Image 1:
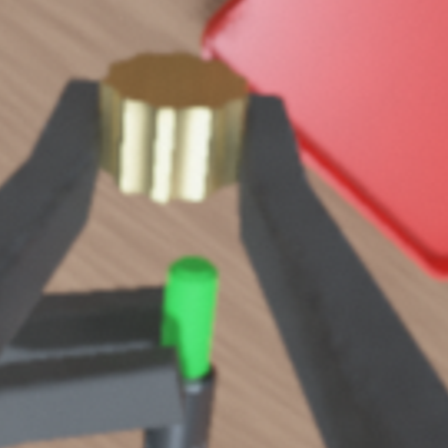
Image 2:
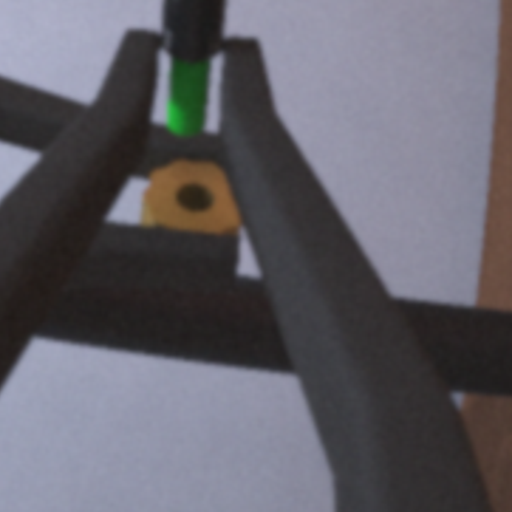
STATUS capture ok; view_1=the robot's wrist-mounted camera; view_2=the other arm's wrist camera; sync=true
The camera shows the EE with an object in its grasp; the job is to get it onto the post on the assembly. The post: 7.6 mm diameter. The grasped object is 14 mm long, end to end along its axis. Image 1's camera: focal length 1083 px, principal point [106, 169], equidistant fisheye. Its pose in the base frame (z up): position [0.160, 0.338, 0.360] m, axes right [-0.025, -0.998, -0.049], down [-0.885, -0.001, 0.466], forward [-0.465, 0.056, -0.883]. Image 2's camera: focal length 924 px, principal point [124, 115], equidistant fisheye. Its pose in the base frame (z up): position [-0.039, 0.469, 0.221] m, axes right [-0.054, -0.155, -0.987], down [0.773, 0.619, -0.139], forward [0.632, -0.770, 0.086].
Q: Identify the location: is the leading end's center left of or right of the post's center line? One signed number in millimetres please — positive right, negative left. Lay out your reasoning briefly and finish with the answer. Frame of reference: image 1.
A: Leading end at [169, 164], post at [194, 264]
Gap along the axis ≈ 14.7 mm
Pushed straight on, it lands at [163, 252]
Its miss has a component of 31.9 px left
Scale that way ≈ 6.65 px/mm
Offset = 31.9 / 6.65 = 4.8 mm
So: -4.8
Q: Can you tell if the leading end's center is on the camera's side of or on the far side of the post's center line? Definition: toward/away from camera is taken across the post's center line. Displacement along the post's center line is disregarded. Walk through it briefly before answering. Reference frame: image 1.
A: Image 1: leading end at [169, 164], post at [194, 264]
Image 2: leading end at [195, 197], post at [186, 125]
Let g be the gap along the axis, d the offset away from image 1's camera, and s the offset to the right in image 1
s ≈ -4.8 mm
In image 1 it looks 14.1 mm out along the axis: 0.86 g + 0.5 d + 0.01 s = 14.1
In image 2 it looks 2.7 mm across the axis (right is positive): 1.0 d + 0.01 s = 2.7
Solving: g = 14.9 mm, d = 2.7 mm
So: far side
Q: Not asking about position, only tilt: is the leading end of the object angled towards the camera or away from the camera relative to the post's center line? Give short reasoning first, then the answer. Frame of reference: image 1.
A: Leading end at [169, 164]
10 mm back along its center line: [174, 102]
If it were straight, that would be at [174, 100]
The difference has a component of 1.5 px towards the camera
At about 2.64 px/mm, that's 1.5 / 2.64 = 0.6 mm
Its tail end leans asin(0.6 / 10) = 3° that way, so its leading end points away from the camera
So: away
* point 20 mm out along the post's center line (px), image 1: [205, 141]
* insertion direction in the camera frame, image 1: [-0.04, 0.90, 0.43]
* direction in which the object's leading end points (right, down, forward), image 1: [-0.04, 0.87, 0.48]
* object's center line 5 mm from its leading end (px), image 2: [192, 214]
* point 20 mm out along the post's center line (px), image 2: [181, 196]
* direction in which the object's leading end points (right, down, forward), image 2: [0.06, -0.73, -0.68]
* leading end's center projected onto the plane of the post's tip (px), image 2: [199, 144]
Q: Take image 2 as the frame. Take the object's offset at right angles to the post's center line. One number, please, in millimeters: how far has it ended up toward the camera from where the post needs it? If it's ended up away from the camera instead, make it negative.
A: +4.8 mm
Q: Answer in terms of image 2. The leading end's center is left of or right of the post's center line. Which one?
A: right
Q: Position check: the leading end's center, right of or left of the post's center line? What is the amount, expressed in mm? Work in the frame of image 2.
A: right, 2.8 mm
